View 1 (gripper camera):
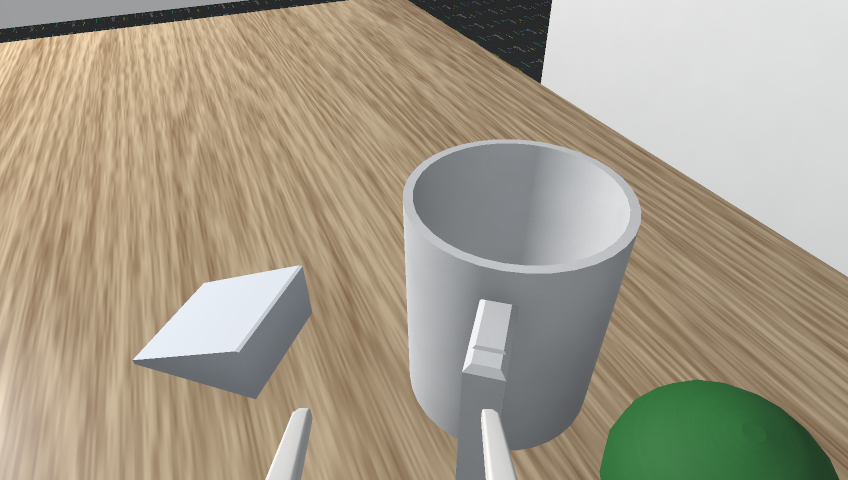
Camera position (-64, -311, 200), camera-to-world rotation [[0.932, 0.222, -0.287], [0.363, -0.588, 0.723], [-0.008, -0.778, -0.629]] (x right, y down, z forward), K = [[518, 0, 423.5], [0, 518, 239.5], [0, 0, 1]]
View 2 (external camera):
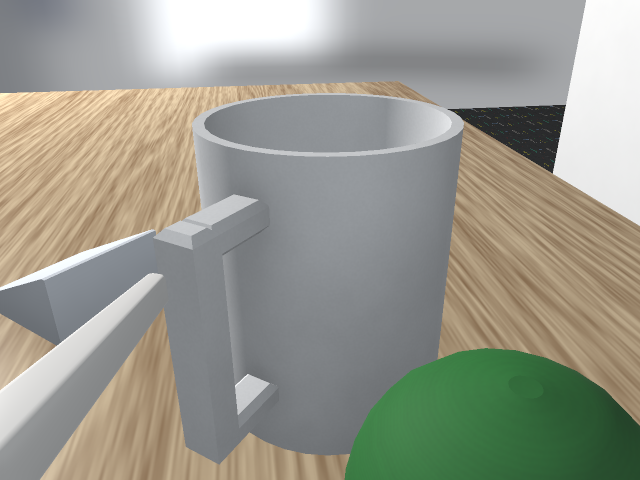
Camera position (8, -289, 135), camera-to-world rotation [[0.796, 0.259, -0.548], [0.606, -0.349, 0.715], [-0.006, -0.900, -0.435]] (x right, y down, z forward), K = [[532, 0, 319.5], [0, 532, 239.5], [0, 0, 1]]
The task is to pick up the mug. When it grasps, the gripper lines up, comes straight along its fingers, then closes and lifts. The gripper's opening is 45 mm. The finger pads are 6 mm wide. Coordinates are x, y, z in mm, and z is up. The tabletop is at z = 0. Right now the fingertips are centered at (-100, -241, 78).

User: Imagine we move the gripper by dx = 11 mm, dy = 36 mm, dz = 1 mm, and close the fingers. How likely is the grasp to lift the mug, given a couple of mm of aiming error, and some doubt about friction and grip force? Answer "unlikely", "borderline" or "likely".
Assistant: likely

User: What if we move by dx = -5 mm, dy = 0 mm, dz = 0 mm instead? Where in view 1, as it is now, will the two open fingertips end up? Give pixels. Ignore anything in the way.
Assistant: (294, 407) and (462, 408)

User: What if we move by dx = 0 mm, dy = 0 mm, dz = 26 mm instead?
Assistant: (295, 351) and (488, 352)

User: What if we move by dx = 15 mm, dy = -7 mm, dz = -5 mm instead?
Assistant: (349, 467) and (527, 468)
